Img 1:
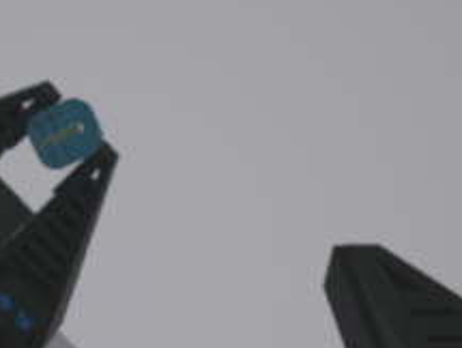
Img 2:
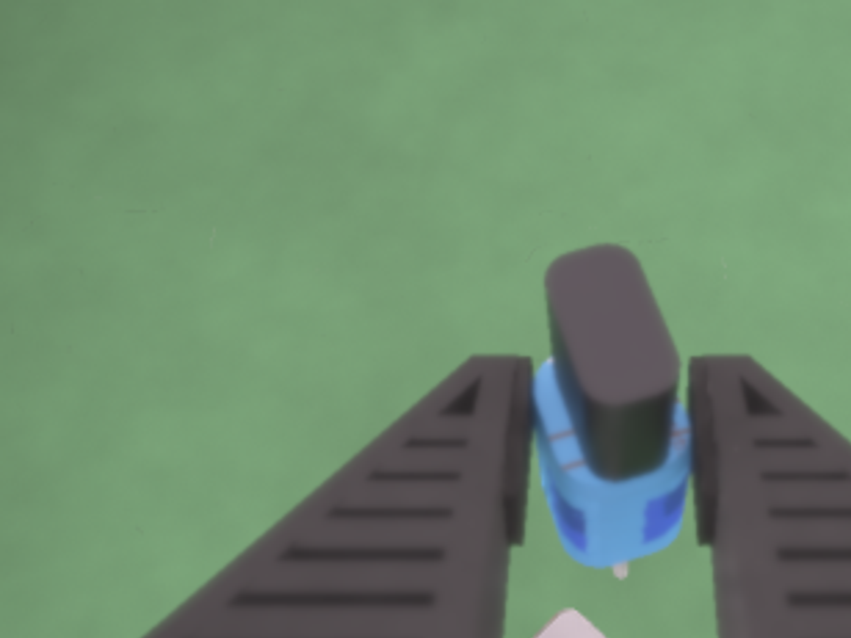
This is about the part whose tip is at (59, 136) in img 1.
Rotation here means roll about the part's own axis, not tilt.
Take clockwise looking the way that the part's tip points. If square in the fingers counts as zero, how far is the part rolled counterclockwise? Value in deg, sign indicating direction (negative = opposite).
19
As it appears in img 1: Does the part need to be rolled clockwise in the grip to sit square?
No
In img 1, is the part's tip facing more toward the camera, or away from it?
Toward
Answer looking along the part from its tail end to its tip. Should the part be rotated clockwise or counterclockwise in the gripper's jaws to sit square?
Clockwise
